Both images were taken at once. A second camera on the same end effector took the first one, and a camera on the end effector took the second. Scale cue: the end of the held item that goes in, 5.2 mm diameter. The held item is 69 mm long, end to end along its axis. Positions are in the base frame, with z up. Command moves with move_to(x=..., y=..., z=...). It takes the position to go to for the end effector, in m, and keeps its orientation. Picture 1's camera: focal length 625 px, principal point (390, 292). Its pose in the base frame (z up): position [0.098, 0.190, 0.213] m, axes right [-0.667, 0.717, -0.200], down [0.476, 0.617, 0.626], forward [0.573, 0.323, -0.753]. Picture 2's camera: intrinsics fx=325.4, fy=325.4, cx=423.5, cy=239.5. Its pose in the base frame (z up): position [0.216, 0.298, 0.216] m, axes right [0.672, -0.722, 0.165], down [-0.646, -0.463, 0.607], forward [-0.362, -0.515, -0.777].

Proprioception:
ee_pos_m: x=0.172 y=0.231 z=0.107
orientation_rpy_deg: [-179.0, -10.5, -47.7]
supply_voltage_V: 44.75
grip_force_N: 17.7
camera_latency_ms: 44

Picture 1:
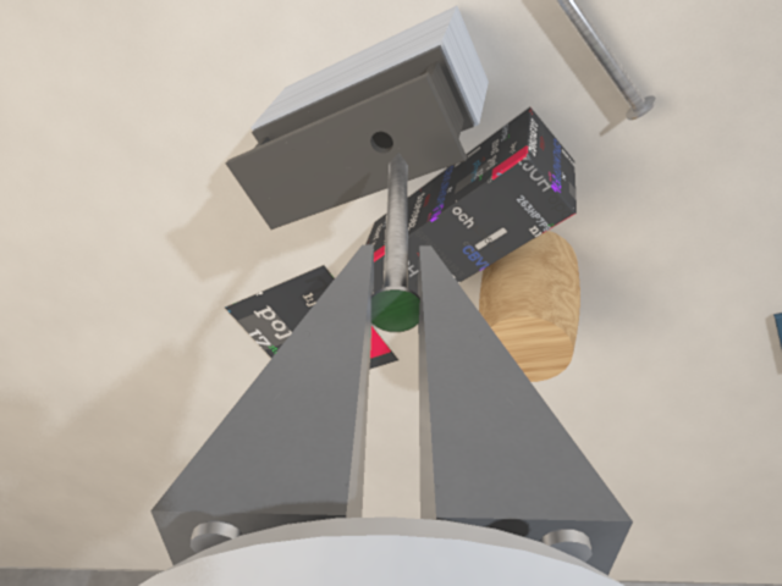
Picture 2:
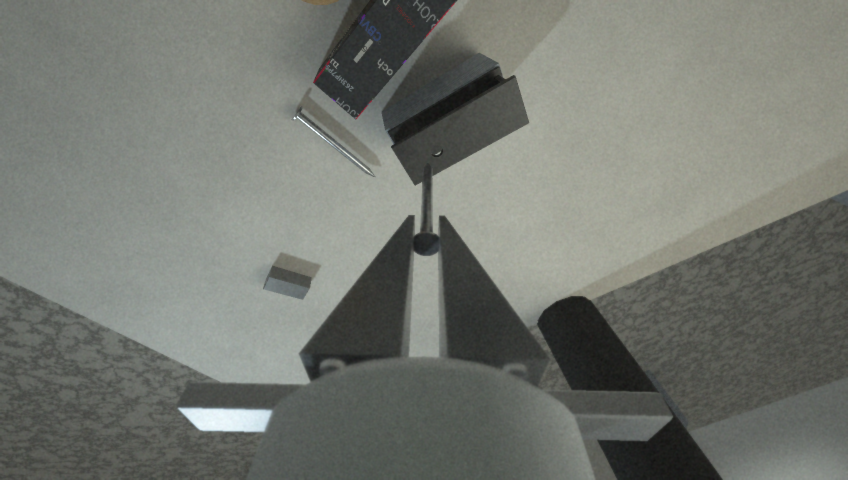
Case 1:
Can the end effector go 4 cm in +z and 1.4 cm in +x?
move_to(x=0.186, y=0.231, z=0.147)
